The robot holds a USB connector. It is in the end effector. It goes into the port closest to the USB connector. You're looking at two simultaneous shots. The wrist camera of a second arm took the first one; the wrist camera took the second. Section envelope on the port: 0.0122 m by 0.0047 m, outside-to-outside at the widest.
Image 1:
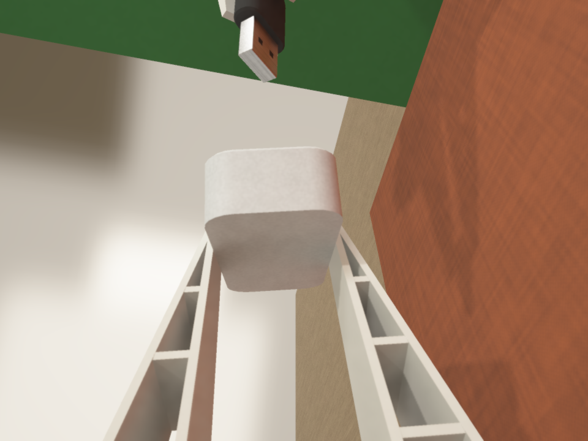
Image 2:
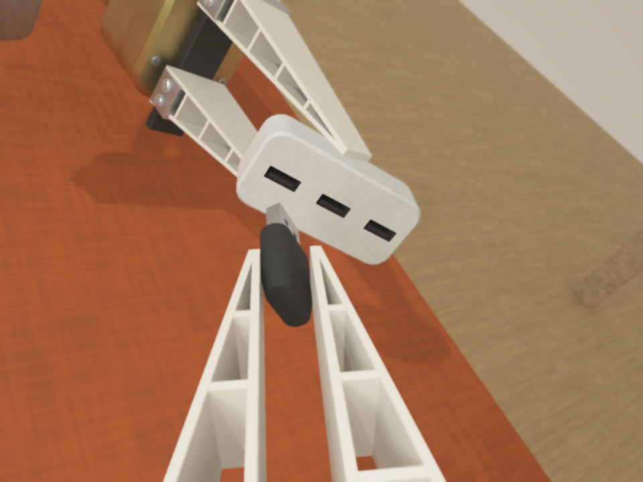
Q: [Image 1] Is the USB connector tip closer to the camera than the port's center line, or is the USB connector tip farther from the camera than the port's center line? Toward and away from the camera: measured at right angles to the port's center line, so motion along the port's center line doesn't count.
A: Closer

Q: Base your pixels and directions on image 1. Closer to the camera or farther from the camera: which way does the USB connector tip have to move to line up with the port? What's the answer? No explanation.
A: Farther

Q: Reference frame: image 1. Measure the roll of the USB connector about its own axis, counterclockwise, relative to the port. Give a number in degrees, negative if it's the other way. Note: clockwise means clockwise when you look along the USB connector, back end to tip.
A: -32

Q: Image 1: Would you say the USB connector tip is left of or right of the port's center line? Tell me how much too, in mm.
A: Left, 2 mm

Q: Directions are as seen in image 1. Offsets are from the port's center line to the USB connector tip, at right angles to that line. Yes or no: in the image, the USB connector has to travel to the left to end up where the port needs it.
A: No

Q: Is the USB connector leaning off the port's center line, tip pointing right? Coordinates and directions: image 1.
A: No

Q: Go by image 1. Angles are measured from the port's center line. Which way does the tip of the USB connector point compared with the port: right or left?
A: Left

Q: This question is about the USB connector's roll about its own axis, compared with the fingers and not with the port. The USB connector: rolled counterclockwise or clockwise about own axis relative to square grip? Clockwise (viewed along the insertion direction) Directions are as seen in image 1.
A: Counterclockwise

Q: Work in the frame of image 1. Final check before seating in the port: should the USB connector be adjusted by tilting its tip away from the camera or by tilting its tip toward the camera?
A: It should be adjusted by tilting its tip 3° away from the camera.
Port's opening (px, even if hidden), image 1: (270, 172)
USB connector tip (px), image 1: (258, 67)
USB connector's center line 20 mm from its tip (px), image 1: (261, 13)
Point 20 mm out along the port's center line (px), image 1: (266, 104)
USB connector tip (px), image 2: (282, 219)
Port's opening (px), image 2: (282, 179)
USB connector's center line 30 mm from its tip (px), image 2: (287, 294)
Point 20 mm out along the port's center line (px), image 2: (284, 209)
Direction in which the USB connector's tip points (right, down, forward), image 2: [-0.10, -0.64, 0.77]
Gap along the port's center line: 30 mm
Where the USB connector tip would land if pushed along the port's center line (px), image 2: (279, 172)
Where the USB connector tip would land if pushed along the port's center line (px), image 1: (263, 168)

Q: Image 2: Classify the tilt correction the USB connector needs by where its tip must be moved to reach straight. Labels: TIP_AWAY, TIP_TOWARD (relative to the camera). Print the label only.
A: TIP_AWAY
